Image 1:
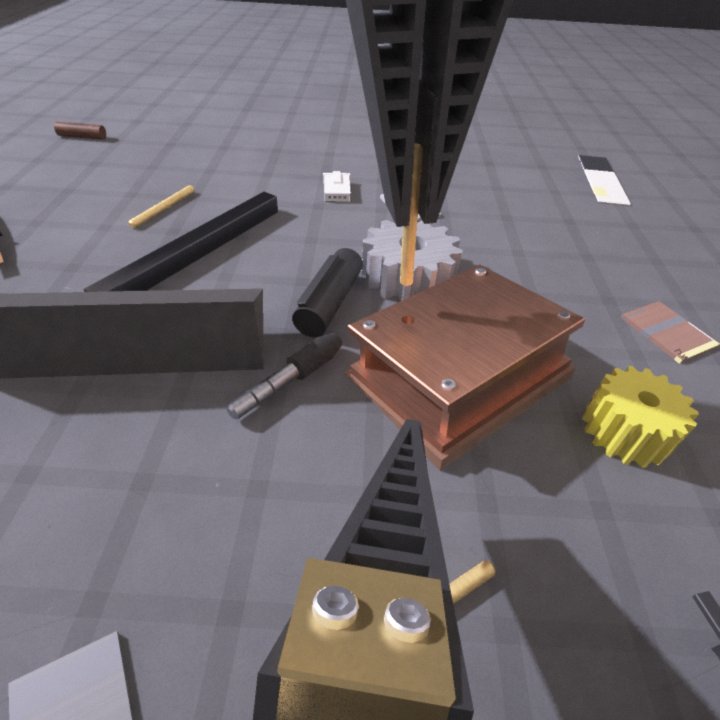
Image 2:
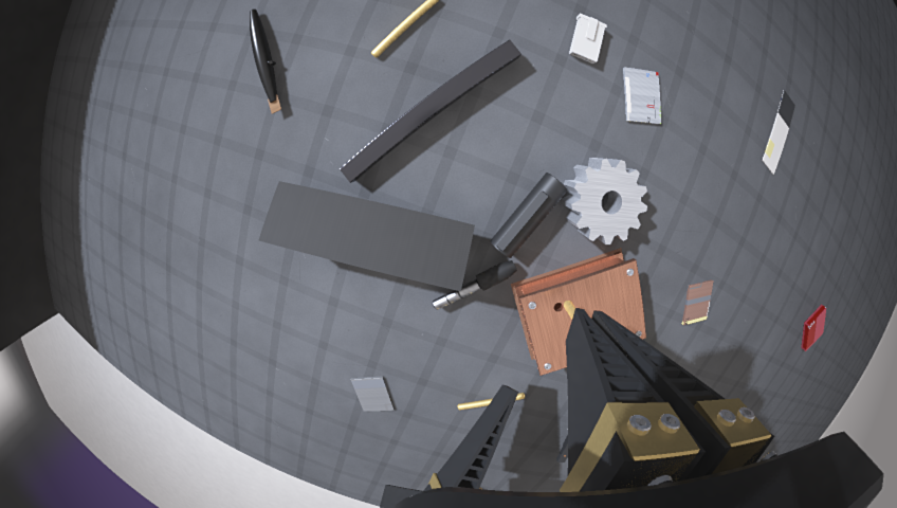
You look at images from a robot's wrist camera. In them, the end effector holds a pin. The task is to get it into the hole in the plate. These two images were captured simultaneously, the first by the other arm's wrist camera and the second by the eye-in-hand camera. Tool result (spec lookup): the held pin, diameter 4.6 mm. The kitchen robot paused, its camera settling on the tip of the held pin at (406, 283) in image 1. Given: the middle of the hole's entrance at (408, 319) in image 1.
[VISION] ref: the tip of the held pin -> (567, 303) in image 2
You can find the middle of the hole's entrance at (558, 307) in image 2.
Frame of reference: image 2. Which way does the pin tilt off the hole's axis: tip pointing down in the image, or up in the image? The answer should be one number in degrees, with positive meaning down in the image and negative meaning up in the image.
-3

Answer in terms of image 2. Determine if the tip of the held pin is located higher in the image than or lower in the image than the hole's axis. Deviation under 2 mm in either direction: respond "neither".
higher

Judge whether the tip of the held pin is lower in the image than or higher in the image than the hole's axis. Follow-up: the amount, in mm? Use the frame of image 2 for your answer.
6 mm higher
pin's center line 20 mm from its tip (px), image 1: (409, 232)
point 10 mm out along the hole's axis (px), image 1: (409, 296)
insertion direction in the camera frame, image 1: [0.02, 0.76, 0.65]
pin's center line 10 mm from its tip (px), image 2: (572, 312)
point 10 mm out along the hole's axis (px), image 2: (563, 314)
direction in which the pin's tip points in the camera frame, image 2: [0.07, -0.26, 0.96]
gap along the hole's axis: 12 mm
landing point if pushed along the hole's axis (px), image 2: (561, 296)
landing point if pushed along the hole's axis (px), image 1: (405, 310)

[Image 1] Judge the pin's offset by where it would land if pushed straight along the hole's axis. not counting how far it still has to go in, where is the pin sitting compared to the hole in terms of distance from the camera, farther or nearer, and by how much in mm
farther, 6 mm
